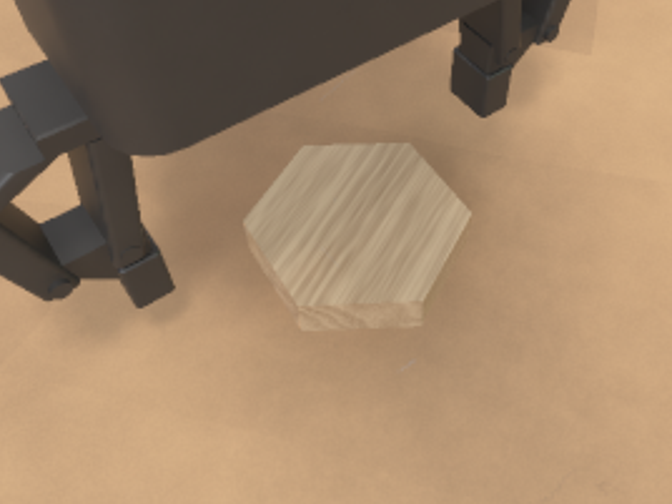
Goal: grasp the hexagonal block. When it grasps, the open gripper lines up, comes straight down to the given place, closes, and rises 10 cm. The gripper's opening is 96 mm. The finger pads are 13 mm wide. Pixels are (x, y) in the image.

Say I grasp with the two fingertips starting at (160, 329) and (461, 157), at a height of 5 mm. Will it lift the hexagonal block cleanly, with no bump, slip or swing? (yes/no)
yes
